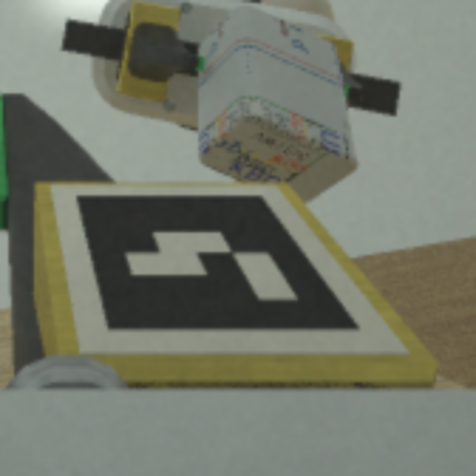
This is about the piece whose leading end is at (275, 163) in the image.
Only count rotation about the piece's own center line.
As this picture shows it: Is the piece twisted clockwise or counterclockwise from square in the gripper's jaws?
Clockwise
